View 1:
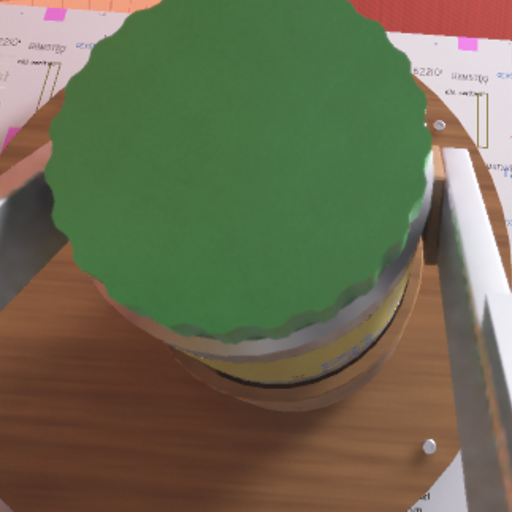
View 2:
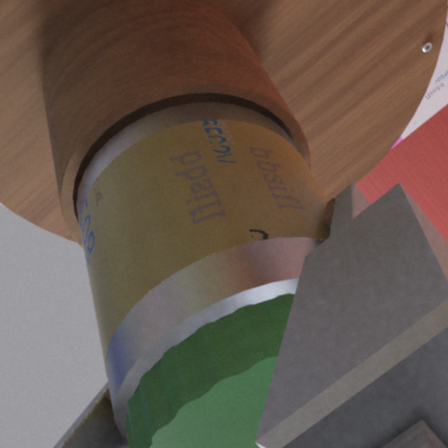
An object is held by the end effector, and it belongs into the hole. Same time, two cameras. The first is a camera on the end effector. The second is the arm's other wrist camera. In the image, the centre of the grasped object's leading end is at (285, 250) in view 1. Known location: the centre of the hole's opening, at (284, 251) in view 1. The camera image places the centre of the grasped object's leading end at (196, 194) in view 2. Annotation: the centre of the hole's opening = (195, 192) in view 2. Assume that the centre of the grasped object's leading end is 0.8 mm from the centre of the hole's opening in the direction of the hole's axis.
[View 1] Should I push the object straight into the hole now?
Yes. It's lined up and straight, so guide it straight in.
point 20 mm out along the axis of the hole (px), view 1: (276, 231)
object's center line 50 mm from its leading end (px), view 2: (247, 328)
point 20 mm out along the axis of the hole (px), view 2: (214, 239)
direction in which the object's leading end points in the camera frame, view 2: [-0.40, -0.67, 0.63]
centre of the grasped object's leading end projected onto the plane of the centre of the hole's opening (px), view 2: (195, 192)
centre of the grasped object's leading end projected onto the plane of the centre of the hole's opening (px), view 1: (285, 251)
